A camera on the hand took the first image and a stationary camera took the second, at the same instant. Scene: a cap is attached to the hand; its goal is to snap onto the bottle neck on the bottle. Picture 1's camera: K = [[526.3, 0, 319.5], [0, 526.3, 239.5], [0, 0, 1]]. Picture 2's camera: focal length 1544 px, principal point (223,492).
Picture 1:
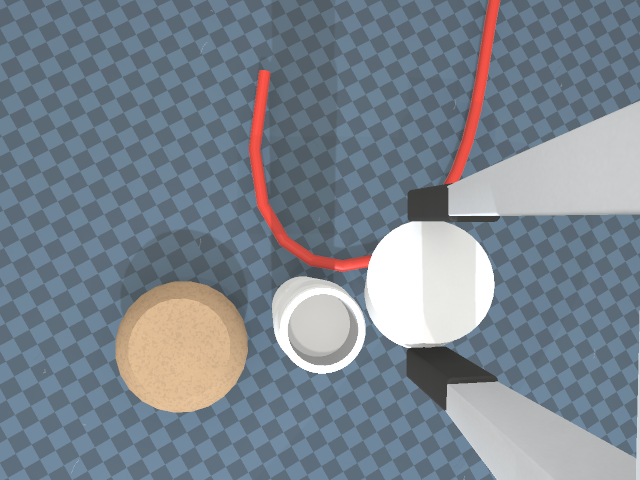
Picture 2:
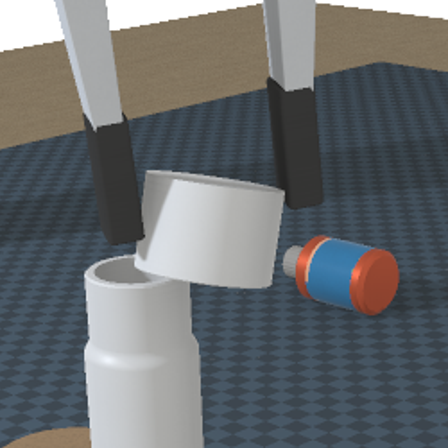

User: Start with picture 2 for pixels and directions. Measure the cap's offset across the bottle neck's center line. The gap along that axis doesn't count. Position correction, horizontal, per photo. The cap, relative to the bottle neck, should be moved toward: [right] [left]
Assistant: Left
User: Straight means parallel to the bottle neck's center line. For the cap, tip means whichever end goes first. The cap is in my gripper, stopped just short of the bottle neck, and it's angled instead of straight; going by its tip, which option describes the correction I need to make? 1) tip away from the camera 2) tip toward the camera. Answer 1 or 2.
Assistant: 1
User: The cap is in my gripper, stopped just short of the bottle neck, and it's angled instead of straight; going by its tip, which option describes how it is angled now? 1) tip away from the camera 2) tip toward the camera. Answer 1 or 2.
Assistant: 2
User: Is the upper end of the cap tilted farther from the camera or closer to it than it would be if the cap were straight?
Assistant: farther
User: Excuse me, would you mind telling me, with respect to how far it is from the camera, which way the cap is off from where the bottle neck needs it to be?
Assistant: Too near the camera
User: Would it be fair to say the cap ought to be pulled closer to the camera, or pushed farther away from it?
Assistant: pushed
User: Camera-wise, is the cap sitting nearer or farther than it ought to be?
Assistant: nearer
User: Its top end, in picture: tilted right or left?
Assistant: right
